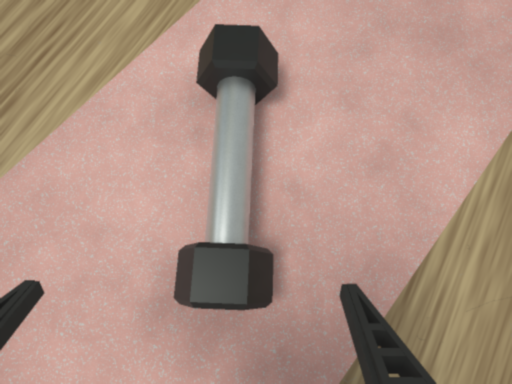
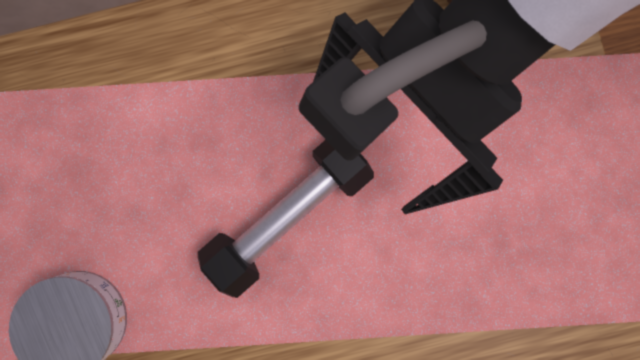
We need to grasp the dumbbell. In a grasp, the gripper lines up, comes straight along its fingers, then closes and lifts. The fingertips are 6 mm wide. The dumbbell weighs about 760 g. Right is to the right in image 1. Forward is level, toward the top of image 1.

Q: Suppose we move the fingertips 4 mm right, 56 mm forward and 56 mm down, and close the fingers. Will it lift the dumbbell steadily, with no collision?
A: No.

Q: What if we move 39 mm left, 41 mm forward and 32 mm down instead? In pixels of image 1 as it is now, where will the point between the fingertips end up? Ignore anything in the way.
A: (123, 193)

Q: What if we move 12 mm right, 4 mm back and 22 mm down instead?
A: (233, 295)

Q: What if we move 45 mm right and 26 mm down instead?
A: (314, 286)

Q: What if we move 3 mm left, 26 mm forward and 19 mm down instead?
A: (196, 220)

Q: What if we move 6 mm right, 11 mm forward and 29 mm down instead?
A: (219, 258)

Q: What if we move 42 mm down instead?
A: (209, 285)

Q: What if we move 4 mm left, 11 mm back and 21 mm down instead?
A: (189, 316)

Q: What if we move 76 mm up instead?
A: (31, 309)
